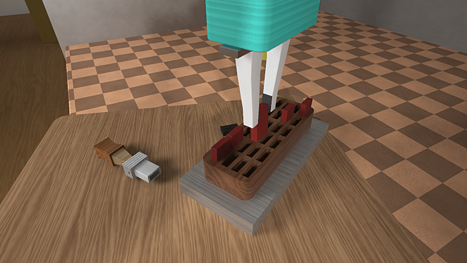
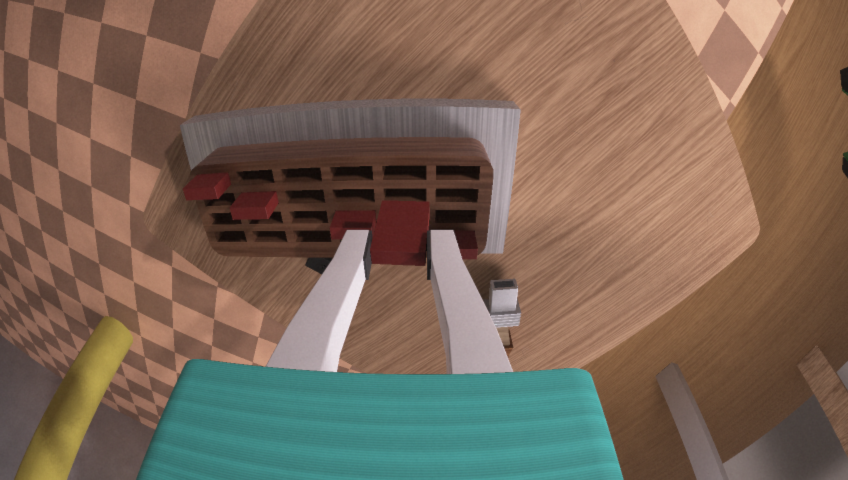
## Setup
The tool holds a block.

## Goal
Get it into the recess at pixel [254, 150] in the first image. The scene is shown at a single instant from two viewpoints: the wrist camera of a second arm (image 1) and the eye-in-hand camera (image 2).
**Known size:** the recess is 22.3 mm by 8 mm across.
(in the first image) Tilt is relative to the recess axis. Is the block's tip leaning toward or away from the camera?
It's leaning toward the camera.
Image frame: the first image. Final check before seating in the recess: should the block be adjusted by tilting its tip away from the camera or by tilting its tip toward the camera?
It should be adjusted by tilting its tip 6° away from the camera.
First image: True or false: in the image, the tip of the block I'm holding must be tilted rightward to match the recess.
False
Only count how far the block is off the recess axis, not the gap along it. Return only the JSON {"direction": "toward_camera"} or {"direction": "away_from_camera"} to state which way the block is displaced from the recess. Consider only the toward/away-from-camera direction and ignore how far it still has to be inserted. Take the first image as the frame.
{"direction": "toward_camera"}
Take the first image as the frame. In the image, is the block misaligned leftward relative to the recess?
No
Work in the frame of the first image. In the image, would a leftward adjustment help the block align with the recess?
Yes
